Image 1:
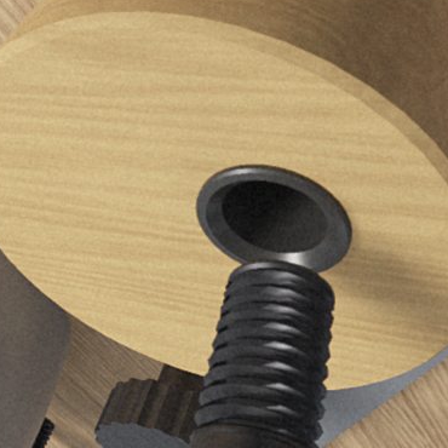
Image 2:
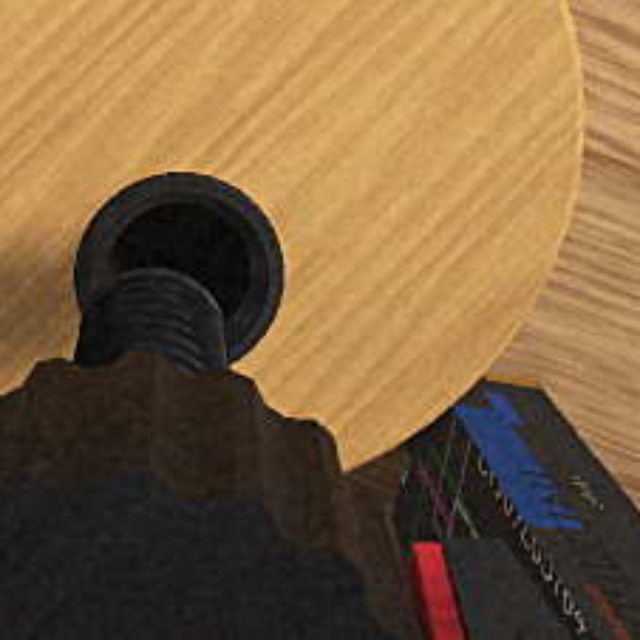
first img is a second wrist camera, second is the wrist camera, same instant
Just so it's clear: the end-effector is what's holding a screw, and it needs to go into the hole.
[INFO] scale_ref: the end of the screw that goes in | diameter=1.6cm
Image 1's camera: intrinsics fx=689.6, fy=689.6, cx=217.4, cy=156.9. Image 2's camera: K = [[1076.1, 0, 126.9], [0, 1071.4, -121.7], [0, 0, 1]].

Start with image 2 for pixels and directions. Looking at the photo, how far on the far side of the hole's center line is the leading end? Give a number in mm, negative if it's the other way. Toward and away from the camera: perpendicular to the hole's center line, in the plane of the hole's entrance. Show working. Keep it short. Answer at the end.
Image 2: leading end at (154, 335), hole at (180, 279)
Image 1: leading end at (280, 288), hole at (270, 228)
Let g be the gap along the axis, d the offset away from image 2's camera, and s the offset to the right in image 2
s ≈ -3.8 mm
In image 2 it looks 4.9 mm out along the axis: 0.42 g + 0.91 d + 0.03 s = 4.9
In image 1 it looks 7.7 mm out along the axis: 0.78 g - 0.59 d - 0.21 s = 7.7
Solving: g = 9.6 mm, d = 1.1 mm
Answer: +1.1
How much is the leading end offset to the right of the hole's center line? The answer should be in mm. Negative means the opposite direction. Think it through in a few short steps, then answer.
Leading end at (154, 335), hole at (180, 279)
Gap along the axis ≈ 9.6 mm
Pushed straight in, it lands at (148, 294)
Its miss has a component of 33.5 px left
Scale that way ≈ 8.74 px/mm
Offset = 33.5 / 8.74 = 3.8 mm
Answer: -3.8
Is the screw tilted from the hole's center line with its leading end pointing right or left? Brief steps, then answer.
Leading end at (154, 335)
30 mm back along its center line: (139, 524)
If it were straight, that would be at (180, 523)
The difference has a component of 39.9 px left
At about 12.88 px/mm, that's 39.9 / 12.88 = 3.1 mm
Its back end leans asin(3.1 / 30) = 6° that way, so its leading end points right
Answer: Right
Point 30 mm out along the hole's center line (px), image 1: (213, 411)
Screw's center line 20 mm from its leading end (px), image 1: (257, 427)
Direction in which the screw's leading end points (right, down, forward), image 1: [0.20, -0.73, 0.65]
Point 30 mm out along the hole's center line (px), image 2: (211, 429)
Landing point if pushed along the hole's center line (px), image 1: (295, 237)
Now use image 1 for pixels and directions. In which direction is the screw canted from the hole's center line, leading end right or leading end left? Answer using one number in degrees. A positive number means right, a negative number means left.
-5
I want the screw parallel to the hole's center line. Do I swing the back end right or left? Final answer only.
Left
